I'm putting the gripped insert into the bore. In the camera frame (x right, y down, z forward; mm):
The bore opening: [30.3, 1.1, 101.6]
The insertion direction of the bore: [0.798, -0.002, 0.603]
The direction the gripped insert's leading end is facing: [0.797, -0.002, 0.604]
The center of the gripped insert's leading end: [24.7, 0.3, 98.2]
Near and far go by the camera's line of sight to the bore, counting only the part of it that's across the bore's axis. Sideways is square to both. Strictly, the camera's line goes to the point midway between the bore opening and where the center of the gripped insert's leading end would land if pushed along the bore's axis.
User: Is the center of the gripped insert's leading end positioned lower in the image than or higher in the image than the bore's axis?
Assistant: Higher
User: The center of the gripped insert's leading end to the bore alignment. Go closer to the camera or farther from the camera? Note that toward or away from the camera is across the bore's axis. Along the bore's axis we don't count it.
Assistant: Closer
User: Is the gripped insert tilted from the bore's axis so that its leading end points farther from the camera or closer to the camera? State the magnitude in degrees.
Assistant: 0°
